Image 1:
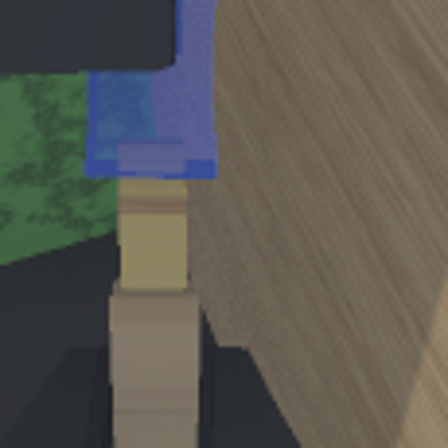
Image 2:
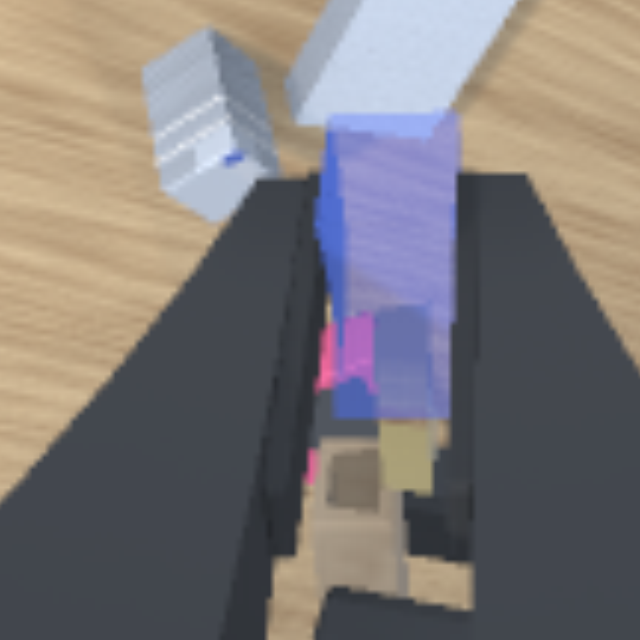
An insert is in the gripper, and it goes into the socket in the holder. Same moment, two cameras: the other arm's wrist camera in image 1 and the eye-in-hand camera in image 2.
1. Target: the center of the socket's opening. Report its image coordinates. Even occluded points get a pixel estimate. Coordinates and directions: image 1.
(155, 286)
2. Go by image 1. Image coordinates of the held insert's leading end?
(154, 285)
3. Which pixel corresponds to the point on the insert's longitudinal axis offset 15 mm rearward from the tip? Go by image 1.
(153, 150)
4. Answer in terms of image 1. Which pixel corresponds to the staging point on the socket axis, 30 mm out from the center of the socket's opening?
(149, 19)
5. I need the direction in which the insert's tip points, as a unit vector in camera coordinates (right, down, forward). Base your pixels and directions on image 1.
[-0.01, 0.95, 0.30]
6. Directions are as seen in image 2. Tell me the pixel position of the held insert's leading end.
(409, 464)
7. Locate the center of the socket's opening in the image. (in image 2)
(355, 479)
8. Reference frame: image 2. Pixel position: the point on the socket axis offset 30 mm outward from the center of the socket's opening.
(330, 223)
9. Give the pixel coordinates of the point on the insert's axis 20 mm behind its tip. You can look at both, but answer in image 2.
(398, 297)
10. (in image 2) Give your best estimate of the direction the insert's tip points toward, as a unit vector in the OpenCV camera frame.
[0.03, 0.81, 0.59]
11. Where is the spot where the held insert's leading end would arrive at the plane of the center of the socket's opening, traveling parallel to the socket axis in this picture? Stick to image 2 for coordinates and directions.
(410, 476)
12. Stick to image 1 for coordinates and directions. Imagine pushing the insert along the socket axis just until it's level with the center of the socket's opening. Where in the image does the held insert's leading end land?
(155, 298)
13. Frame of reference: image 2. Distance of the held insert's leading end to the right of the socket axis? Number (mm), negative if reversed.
5.0
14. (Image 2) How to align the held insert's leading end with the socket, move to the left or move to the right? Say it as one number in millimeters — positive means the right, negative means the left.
-5.0
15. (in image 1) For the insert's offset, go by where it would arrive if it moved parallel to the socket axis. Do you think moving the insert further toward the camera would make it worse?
Yes
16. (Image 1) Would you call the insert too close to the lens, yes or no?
Yes
